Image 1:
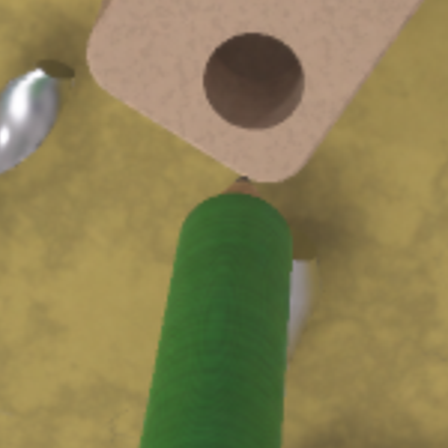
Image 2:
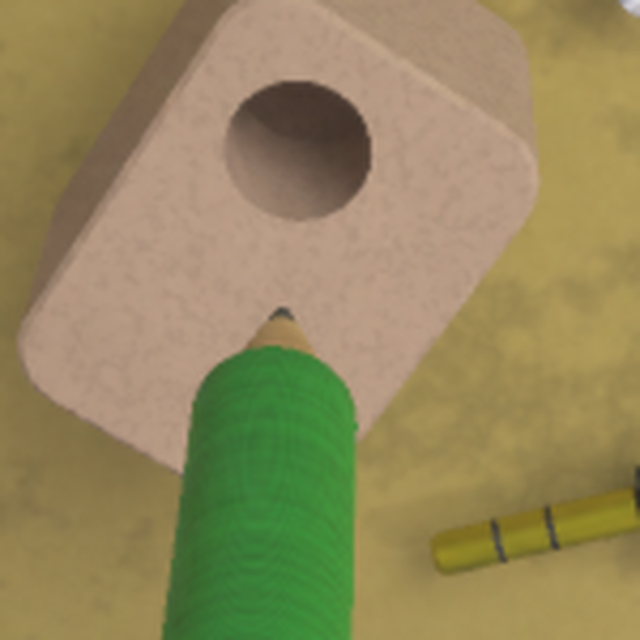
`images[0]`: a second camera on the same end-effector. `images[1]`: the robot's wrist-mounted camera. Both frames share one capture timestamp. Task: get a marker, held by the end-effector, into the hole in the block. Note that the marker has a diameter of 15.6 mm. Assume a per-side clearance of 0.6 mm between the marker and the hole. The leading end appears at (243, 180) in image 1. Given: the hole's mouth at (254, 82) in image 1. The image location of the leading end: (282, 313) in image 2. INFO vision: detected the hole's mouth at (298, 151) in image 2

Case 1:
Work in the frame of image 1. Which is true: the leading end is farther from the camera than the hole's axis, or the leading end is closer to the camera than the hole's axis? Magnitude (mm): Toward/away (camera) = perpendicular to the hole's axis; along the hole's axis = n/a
0.1 mm closer
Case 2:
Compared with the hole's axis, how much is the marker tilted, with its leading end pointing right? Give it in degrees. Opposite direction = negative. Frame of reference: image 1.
1
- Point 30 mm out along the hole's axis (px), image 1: (247, 151)
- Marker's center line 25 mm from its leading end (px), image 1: (234, 253)
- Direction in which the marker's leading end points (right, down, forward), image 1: [0.01, -0.51, 0.86]
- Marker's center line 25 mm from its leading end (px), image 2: (273, 433)
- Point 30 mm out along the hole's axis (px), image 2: (286, 264)
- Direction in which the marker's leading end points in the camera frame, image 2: [-0.01, -0.58, 0.81]
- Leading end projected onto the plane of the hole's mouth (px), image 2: (299, 153)
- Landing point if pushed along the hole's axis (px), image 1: (253, 81)
